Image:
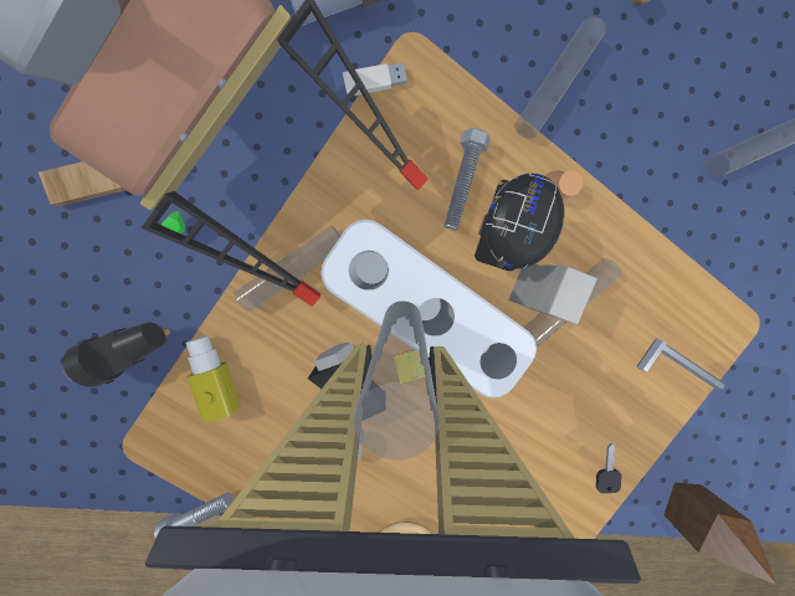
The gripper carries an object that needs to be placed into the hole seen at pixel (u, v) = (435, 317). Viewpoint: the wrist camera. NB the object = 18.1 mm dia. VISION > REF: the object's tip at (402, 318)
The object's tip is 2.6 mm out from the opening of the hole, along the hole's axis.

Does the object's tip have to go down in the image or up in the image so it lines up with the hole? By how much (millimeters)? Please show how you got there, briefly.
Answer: Leading end at (402, 318), hole at (435, 317)
Gap along the axis ≈ 2.6 mm
Pushed straight in, it lands at (402, 317)
Its miss has a component of 0.0 px up in the image
Scale that way ≈ 1.97 px/mm
Offset = 0.0 / 1.97 = 0.0 mm
=> 0.0 mm
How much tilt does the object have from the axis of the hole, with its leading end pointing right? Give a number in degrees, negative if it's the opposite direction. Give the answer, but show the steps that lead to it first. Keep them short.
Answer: Leading end at (402, 318)
50 mm back along its center line: (400, 357)
If it were straight, that would be at (412, 347)
The difference has a component of 11.5 px left
At about 3.02 px/mm, that's 11.5 / 3.02 = 3.8 mm
Its rear end leans asin(3.8 / 50) = 4° that way, so its leading end points right
=> 4
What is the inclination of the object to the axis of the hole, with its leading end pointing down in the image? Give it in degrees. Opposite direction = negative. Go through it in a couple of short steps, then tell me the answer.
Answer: Leading end at (402, 318)
50 mm back along its center line: (400, 357)
If it were straight, that would be at (412, 347)
The difference has a component of 9.3 px down in the image
At about 2.94 px/mm, that's 9.3 / 2.94 = 3.2 mm
Its rear end leans asin(3.2 / 50) = 4° that way, so its leading end points up in the image
=> -4
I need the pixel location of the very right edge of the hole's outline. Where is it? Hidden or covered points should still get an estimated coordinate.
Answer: (454, 316)
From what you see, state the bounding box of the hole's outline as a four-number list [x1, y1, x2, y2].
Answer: [416, 298, 454, 336]
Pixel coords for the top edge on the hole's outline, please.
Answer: (435, 298)
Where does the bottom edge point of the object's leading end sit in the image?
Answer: (403, 334)
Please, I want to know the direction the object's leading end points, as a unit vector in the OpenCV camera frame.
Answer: [0.01, -0.17, 0.99]
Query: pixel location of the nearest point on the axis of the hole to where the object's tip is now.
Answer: (436, 318)
